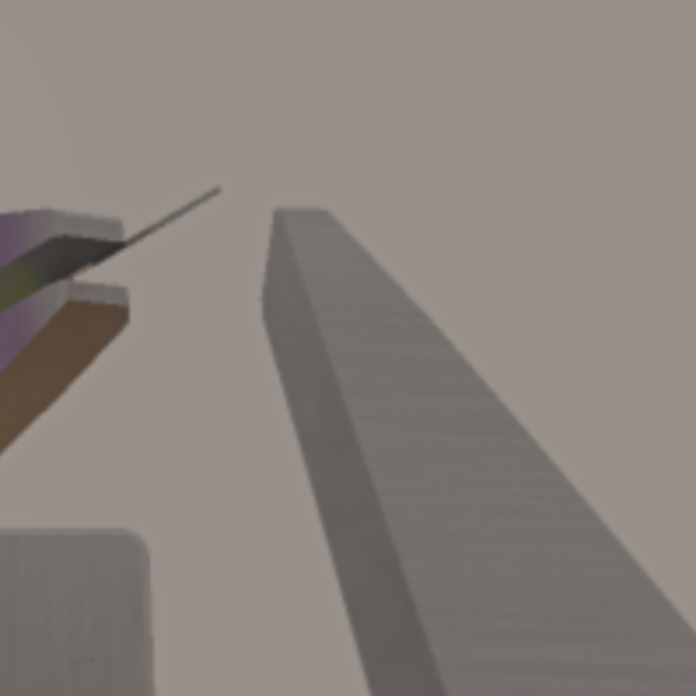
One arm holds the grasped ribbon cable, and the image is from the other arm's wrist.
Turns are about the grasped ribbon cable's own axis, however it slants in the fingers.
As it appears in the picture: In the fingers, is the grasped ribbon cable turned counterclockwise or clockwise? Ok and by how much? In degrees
Counterclockwise, 32 deg
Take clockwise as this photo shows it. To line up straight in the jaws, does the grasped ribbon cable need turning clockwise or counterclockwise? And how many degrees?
Clockwise, 32 deg
